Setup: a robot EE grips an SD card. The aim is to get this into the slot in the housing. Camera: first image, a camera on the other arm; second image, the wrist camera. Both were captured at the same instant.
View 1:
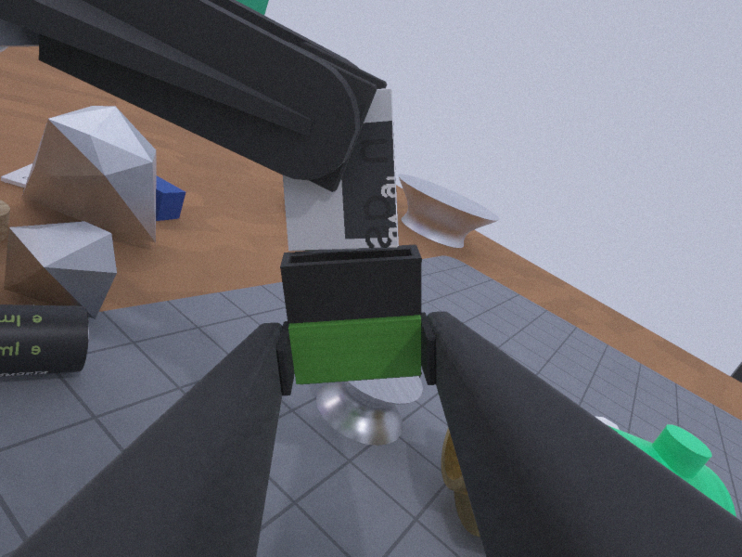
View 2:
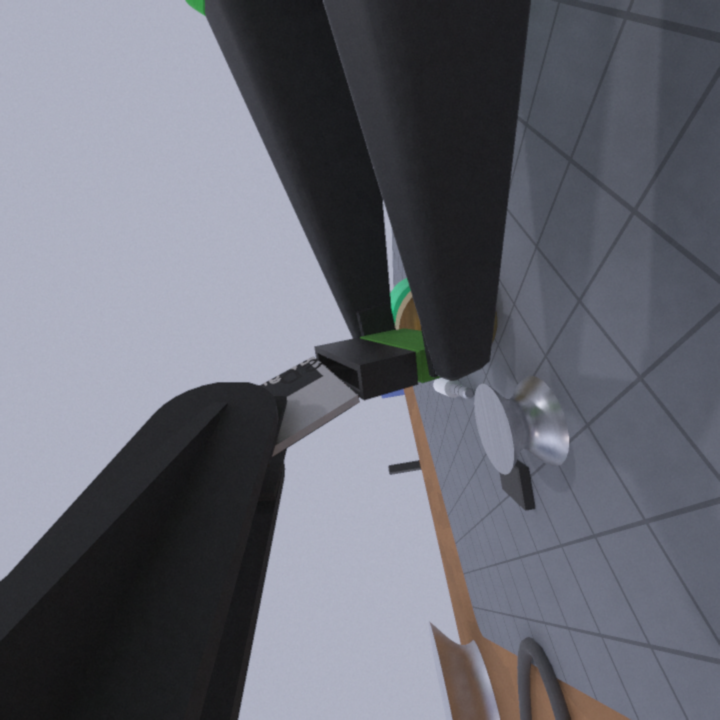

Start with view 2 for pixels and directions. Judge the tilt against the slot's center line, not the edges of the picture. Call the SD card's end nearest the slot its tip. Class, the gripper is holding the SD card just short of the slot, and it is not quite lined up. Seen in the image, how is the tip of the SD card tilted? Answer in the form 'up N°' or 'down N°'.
up 15.9°
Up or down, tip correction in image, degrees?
Down 15.9°
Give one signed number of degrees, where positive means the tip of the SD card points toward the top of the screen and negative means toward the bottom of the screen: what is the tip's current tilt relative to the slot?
15.9
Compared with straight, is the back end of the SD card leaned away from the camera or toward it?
Away from the camera
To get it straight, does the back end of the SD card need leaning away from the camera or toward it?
Toward the camera
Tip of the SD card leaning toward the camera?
Yes
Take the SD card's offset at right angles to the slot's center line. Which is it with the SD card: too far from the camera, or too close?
Too close to the camera, 1.2 mm.
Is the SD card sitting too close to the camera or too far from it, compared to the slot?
Too close
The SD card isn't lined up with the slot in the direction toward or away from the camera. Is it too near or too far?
Too near
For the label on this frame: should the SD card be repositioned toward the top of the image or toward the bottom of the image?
Top
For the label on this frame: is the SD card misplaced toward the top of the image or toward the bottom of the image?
Bottom
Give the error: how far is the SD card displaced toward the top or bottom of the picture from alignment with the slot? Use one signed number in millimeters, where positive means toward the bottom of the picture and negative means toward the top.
+1.6 mm
